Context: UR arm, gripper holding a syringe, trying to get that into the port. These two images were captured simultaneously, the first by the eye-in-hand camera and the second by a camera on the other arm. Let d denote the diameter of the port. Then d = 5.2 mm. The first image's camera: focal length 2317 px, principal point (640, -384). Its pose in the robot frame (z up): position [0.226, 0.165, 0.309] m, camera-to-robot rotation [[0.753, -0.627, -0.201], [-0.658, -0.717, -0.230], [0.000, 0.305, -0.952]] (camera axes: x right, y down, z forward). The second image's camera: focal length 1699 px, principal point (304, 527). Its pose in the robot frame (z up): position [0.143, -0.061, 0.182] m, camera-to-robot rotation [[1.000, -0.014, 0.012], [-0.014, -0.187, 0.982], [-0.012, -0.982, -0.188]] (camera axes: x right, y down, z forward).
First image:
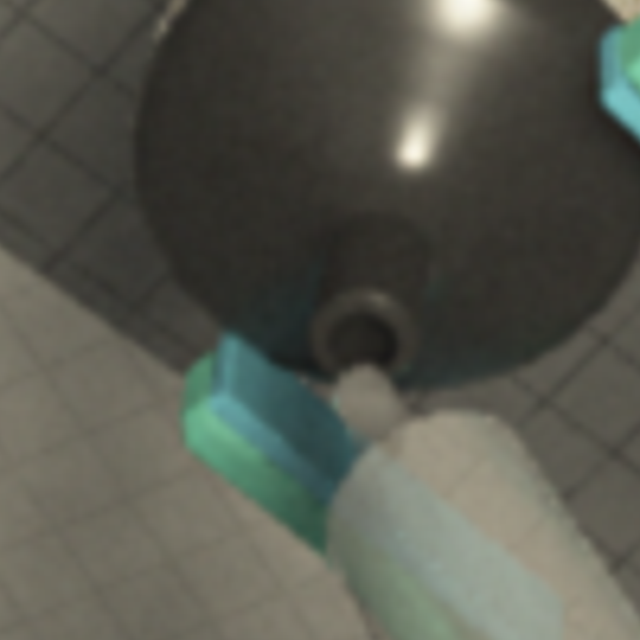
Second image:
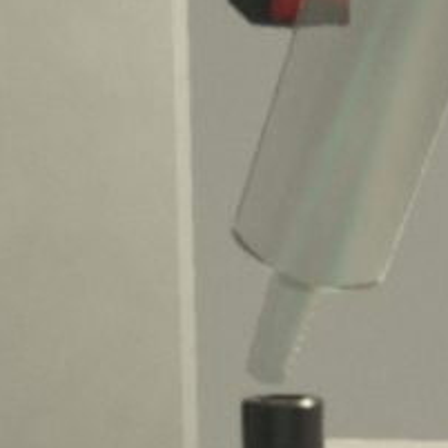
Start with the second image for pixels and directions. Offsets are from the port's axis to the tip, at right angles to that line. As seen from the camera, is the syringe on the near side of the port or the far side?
near
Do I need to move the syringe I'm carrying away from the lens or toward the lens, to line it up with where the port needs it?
I need to move it away from the lens.
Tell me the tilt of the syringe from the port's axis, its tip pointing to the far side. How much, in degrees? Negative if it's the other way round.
21.0
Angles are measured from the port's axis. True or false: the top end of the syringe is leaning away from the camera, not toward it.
False
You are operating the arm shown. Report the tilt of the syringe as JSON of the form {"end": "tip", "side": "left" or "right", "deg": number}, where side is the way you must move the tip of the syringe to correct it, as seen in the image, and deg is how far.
{"end": "tip", "side": "right", "deg": 18.1}
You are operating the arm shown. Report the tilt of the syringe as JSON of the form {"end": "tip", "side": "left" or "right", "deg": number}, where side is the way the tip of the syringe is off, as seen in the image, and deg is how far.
{"end": "tip", "side": "left", "deg": 18.1}
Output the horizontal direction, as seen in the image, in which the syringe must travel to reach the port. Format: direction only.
right
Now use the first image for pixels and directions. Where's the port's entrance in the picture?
(362, 342)
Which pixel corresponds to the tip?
(358, 389)
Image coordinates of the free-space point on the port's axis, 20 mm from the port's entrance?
(327, 529)
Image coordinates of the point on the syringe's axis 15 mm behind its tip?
(439, 523)
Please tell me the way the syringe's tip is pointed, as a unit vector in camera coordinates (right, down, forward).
[-0.46, -0.32, 0.83]
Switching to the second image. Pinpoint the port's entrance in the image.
(282, 397)
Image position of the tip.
(265, 374)
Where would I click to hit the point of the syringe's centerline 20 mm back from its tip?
(331, 181)
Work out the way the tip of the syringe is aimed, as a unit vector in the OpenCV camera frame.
[-0.31, 0.81, 0.50]
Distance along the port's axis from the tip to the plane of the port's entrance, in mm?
2 mm
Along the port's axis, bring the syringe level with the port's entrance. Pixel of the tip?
(265, 399)
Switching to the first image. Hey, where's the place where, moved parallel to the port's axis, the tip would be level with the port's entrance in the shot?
(362, 369)
